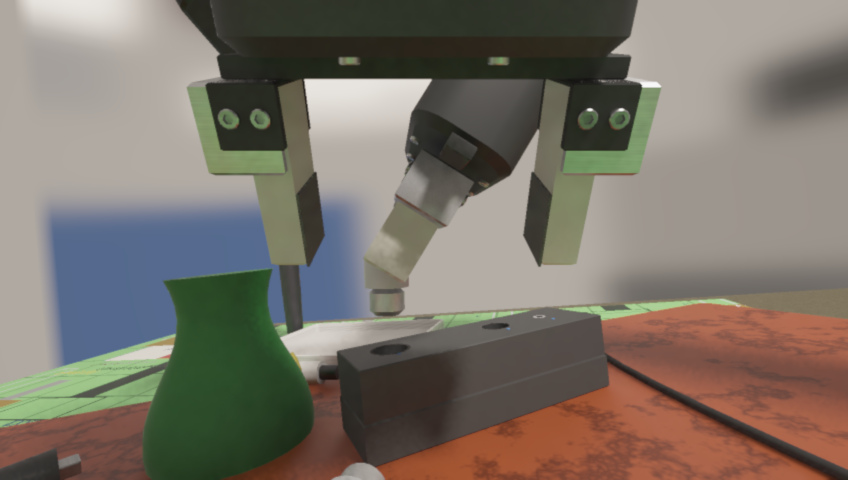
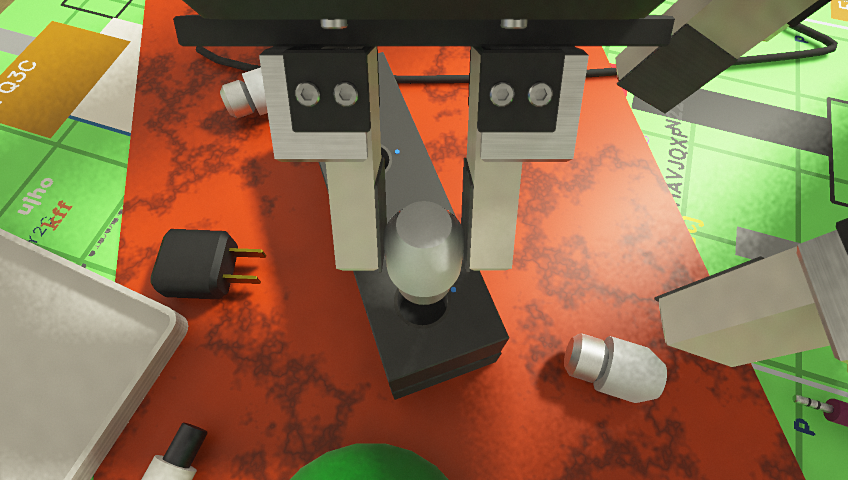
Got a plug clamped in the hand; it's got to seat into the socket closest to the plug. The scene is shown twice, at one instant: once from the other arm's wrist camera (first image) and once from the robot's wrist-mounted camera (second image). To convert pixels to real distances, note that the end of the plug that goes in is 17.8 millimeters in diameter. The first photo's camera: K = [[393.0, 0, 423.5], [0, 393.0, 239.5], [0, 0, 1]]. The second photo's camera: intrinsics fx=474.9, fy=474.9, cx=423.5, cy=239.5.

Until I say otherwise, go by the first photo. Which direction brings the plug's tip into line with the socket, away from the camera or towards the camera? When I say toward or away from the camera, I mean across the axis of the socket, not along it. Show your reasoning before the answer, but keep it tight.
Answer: The first photo: lower end at (387, 314), socket at (390, 349)
The second photo: lower end at (423, 282), socket at (422, 300)
Let g be the gap along the axis, d the offset away from the first photo's camera, and s the offset to the right in the first photo
s ≈ 0.3 mm
In the first photo it looks 17.0 mm out along the axis: 0.97 g + 0.24 d = 17.0
In the second photo it looks 0.6 mm across the axis (right is positive): -1.0 d + 0.01 s = 0.6
Solving: g = 17.7 mm, d = -0.6 mm
Answer: Away

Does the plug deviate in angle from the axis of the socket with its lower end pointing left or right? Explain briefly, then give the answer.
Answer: Lower end at (387, 314)
10 mm back along its center line: (386, 294)
If it were straight, that would be at (385, 294)
The difference has a component of 1.6 px right
At about 1.99 px/mm, that's 1.6 / 1.99 = 0.8 mm
Its upper end leans asin(0.8 / 10) = 5° that way, so its lower end points left
Answer: Left

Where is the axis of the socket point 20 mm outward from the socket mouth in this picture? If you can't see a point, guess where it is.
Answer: (386, 309)

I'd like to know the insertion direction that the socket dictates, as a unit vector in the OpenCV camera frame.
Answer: [0.10, 0.99, -0.01]

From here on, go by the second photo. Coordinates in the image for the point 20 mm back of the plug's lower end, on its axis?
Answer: (423, 253)

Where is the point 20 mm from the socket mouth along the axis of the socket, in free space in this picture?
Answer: (422, 280)

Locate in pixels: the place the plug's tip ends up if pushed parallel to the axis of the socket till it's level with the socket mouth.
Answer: (424, 299)

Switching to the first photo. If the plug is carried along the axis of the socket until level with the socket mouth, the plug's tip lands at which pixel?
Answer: (390, 349)

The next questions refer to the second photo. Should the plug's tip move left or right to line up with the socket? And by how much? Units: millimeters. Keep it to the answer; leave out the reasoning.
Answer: 0.6 mm left

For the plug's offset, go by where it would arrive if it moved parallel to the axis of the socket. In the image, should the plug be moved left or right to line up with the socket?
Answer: Left
